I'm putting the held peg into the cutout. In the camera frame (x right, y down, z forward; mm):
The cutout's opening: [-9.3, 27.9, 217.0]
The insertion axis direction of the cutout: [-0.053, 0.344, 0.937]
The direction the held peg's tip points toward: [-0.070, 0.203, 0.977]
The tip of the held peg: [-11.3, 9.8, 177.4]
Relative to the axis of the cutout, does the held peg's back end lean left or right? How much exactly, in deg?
right, 1 degree

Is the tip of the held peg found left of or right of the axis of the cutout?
left

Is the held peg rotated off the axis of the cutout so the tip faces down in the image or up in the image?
up

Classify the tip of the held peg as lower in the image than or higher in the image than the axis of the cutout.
higher
